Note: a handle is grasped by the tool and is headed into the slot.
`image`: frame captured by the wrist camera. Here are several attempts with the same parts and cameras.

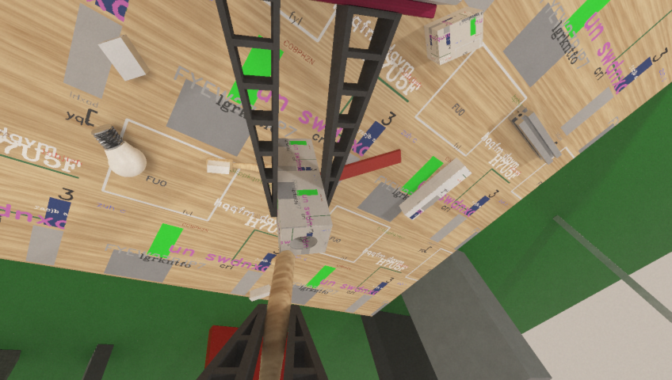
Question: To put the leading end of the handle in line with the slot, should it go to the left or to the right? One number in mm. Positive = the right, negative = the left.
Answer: 11.1
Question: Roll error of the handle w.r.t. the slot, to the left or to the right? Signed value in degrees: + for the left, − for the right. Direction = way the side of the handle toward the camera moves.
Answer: 22
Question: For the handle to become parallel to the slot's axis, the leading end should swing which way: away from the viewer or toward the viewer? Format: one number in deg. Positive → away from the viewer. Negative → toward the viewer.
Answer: -19
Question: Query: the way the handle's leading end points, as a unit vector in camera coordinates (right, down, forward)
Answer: [-0.07, -0.48, 0.88]

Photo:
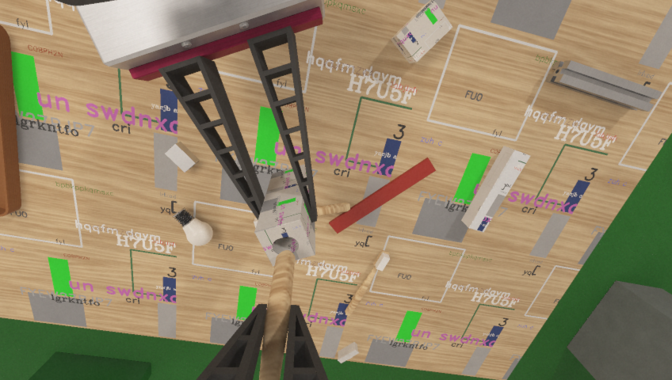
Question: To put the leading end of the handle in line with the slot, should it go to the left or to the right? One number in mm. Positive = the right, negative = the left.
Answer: -1.0
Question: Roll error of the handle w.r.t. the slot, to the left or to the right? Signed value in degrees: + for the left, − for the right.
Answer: 0
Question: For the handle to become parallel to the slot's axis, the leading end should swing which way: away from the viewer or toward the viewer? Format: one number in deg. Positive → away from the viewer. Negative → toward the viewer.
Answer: 0
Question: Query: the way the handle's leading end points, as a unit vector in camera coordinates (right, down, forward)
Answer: [-0.07, -0.48, 0.88]

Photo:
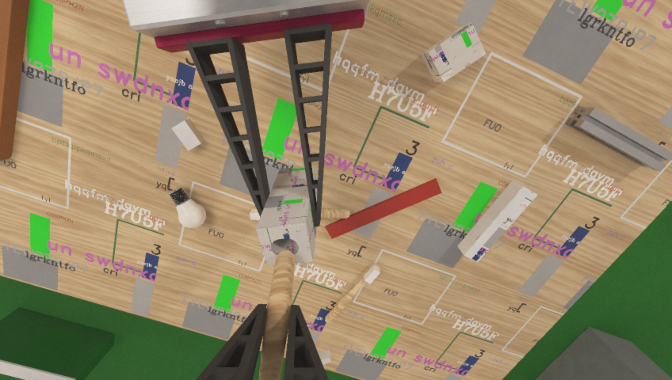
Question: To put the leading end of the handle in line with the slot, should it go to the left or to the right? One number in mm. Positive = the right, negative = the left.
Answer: -1.5
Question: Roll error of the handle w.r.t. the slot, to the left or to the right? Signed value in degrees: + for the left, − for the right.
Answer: 0
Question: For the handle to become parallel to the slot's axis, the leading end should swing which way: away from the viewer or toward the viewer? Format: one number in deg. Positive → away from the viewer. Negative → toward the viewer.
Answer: -1
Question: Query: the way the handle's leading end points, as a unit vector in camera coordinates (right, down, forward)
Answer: [-0.07, -0.48, 0.88]

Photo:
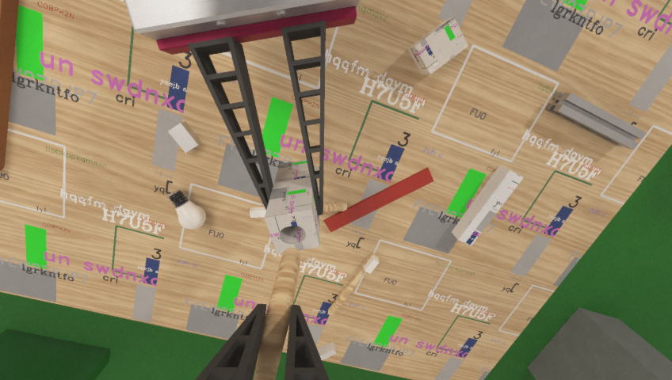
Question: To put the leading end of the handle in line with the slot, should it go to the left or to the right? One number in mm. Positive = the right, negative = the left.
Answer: -1.1
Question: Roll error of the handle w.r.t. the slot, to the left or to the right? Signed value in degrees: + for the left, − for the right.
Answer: -18
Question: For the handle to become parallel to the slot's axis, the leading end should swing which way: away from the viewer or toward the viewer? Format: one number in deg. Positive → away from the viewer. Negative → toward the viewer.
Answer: 4
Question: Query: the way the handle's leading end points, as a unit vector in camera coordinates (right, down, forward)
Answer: [0.03, -0.53, 0.85]

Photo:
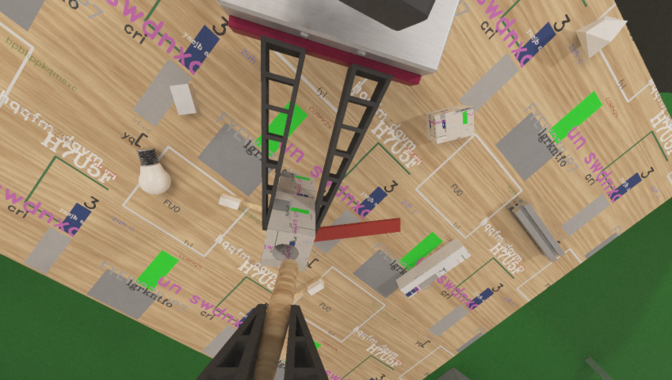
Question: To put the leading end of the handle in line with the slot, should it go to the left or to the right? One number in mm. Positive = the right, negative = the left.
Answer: -4.0
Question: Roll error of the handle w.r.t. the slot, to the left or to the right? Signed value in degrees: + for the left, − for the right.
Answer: -1
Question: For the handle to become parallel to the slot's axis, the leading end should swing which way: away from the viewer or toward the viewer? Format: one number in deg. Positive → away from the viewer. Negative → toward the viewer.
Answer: -9
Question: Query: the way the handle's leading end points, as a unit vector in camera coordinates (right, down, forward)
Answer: [-0.02, -0.33, 0.95]

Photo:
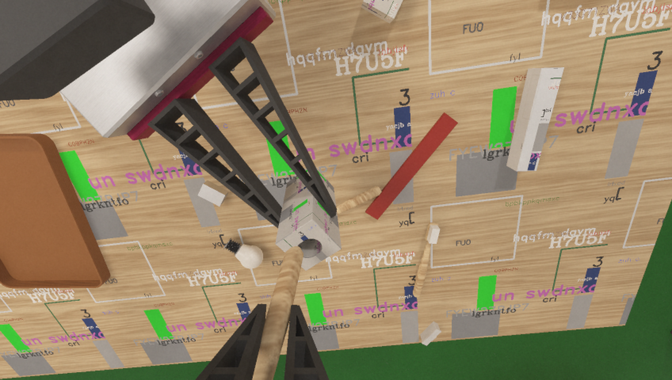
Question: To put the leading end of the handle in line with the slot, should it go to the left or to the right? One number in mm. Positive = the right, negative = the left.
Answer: 8.5
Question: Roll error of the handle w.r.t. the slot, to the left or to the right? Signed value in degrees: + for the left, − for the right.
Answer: -14
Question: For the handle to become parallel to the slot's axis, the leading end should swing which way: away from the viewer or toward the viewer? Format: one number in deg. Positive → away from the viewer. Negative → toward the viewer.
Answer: 5
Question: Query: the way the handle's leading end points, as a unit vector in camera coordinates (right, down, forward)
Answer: [0.06, -0.55, 0.83]

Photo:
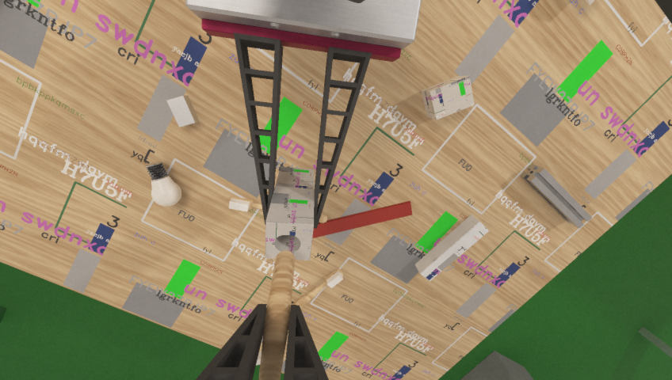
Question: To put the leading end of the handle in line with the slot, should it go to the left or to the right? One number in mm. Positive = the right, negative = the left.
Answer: 0.0
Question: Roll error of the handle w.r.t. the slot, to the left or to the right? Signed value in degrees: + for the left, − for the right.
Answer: 0
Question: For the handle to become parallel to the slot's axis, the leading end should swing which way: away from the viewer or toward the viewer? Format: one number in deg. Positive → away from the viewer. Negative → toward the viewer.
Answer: 0
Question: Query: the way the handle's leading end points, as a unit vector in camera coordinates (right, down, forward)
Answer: [-0.07, -0.48, 0.88]

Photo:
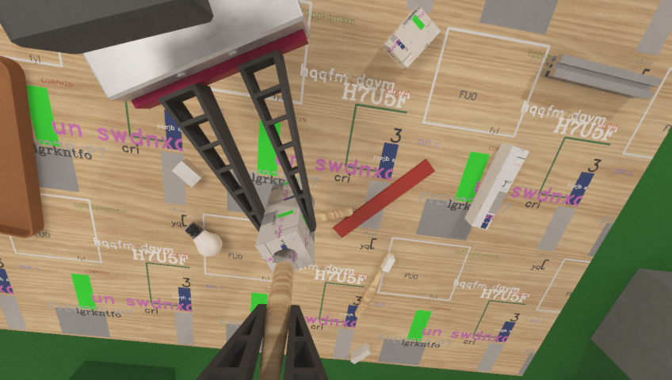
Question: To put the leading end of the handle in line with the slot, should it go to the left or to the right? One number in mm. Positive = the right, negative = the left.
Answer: -0.1
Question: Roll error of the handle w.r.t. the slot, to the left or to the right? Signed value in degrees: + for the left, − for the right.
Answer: -27
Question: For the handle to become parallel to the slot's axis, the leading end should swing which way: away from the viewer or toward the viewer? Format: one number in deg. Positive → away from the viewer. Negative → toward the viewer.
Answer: -11
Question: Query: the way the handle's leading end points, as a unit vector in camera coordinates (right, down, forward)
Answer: [-0.10, -0.29, 0.95]
